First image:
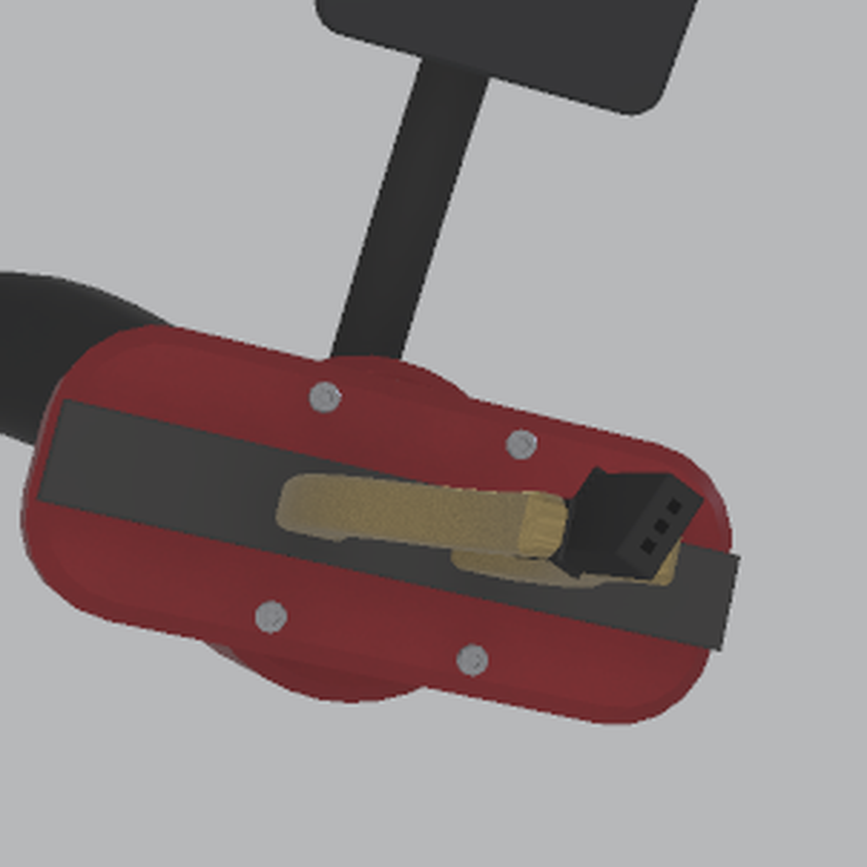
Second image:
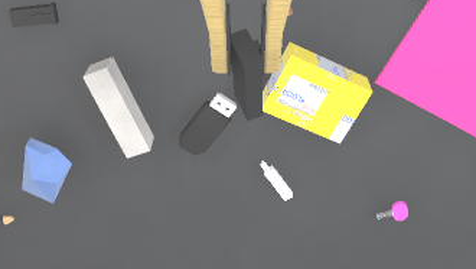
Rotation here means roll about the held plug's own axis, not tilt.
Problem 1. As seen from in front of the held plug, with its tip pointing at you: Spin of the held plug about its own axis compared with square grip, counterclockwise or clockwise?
clockwise
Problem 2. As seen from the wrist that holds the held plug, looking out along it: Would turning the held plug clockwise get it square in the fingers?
yes
